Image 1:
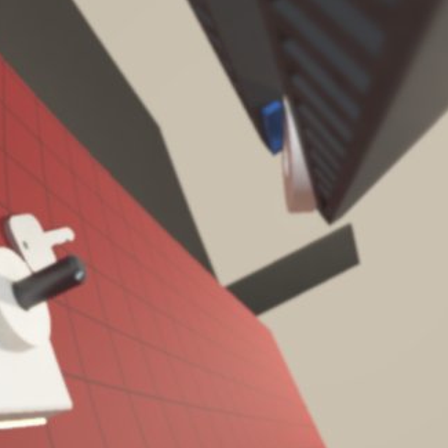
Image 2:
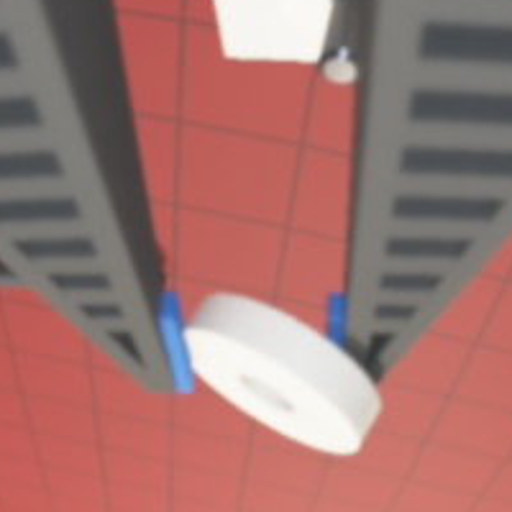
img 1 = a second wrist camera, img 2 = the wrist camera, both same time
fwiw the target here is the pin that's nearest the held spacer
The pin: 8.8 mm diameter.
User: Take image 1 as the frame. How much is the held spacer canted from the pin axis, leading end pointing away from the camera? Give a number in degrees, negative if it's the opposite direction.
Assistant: 4
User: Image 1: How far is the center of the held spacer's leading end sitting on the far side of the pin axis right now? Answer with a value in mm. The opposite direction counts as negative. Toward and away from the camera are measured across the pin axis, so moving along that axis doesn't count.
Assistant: -2
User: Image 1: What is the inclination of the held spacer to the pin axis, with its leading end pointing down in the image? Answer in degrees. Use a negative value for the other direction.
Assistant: -22
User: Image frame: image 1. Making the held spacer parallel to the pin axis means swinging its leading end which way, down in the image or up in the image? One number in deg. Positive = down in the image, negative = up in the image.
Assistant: 22
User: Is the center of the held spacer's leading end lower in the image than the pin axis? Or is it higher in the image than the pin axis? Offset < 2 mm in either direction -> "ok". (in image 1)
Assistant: higher
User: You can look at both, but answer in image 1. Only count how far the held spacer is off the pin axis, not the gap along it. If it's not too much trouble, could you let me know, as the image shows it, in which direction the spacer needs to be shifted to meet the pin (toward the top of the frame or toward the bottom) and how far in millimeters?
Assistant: Toward the bottom of the frame, 3 mm
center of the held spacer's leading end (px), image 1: [285, 158]
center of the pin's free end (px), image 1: [82, 266]
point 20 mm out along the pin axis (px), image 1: [146, 235]
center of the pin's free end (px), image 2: [339, 71]
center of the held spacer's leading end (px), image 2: [289, 356]
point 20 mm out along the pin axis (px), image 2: [323, 149]
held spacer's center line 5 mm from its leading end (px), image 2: [271, 385]
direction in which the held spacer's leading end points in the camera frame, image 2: [0.52, -0.83, 0.22]
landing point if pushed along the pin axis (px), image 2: [349, 60]
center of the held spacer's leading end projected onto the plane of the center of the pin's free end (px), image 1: [75, 257]
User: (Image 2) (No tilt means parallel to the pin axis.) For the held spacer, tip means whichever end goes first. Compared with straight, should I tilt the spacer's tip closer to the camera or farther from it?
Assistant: Farther from the camera.
